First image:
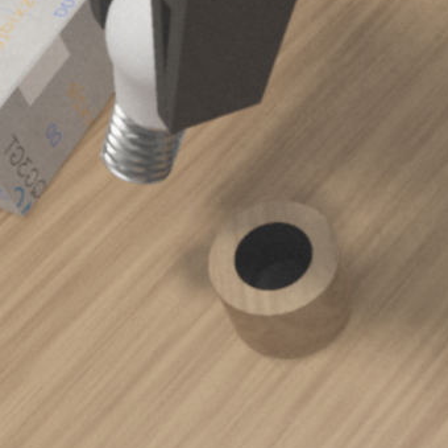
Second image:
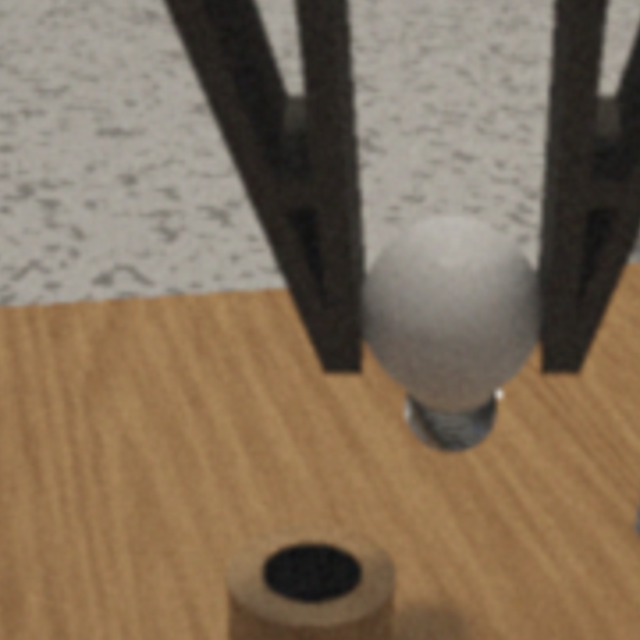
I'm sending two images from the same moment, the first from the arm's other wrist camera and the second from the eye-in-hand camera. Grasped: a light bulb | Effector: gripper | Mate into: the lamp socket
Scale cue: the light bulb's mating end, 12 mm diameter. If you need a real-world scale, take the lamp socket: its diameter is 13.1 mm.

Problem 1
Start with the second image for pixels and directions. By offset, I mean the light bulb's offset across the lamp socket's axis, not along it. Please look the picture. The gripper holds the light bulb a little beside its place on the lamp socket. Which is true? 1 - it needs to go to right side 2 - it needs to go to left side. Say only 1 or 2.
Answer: 2

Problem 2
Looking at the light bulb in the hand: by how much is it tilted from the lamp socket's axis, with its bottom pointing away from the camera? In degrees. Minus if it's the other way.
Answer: 32.7

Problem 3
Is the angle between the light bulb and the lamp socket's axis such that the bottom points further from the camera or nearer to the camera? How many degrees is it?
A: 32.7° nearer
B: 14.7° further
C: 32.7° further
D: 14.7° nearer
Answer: C

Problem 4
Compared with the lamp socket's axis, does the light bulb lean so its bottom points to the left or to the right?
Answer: Right

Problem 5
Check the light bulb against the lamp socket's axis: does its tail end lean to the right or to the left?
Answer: Left

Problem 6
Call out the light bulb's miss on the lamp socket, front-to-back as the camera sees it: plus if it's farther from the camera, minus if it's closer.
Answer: +11.7 mm

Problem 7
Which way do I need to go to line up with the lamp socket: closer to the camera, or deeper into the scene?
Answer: Closer to the camera.
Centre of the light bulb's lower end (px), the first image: (136, 161)
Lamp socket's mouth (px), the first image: (272, 255)
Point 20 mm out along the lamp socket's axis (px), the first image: (245, 182)
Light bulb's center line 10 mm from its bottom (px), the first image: (151, 113)
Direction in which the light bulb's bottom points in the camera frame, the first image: [-0.26, 0.73, 0.63]
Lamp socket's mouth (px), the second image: (312, 571)
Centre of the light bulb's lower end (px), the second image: (452, 415)
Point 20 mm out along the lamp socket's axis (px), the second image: (315, 438)
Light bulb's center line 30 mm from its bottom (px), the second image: (451, 284)
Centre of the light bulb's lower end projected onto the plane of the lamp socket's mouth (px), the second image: (441, 526)
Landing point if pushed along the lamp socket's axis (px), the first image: (168, 223)
